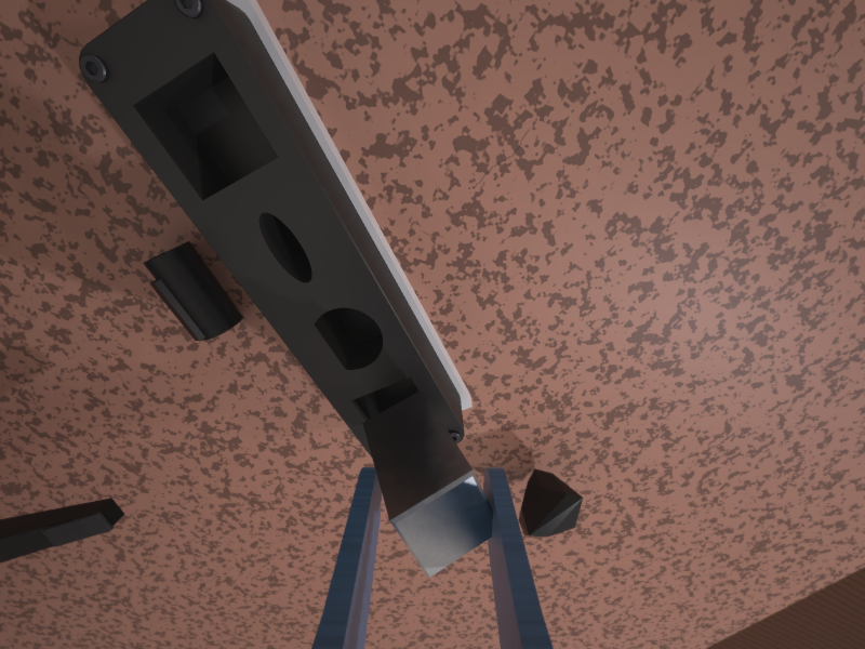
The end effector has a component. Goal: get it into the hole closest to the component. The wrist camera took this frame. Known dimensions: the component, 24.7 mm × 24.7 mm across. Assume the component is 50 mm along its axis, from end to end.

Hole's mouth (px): (396, 412)
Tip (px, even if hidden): (405, 429)
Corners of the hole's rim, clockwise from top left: (353, 401), (409, 378), (437, 423), (384, 443)
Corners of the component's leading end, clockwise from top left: (365, 422), (419, 391), (442, 435), (391, 465)
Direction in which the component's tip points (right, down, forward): [-0.31, -0.28, 0.91]
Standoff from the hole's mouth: 11 mm
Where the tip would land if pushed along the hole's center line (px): (406, 409)
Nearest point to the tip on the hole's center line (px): (394, 432)
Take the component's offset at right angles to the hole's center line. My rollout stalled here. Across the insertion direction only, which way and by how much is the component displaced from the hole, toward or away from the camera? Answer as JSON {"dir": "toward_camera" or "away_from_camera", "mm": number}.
{"dir": "toward_camera", "mm": 2}
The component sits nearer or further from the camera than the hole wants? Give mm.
Nearer, 2 mm.
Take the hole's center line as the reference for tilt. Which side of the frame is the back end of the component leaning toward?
Right
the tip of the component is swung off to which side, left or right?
left
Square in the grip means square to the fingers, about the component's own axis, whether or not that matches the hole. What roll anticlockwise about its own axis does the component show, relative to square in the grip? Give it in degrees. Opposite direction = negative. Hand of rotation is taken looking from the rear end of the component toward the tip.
23.8
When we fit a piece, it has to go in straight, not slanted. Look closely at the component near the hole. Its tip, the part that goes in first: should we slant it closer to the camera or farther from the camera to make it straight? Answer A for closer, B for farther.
A
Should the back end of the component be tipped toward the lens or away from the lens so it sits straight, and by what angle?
Away from the lens, 12.2°
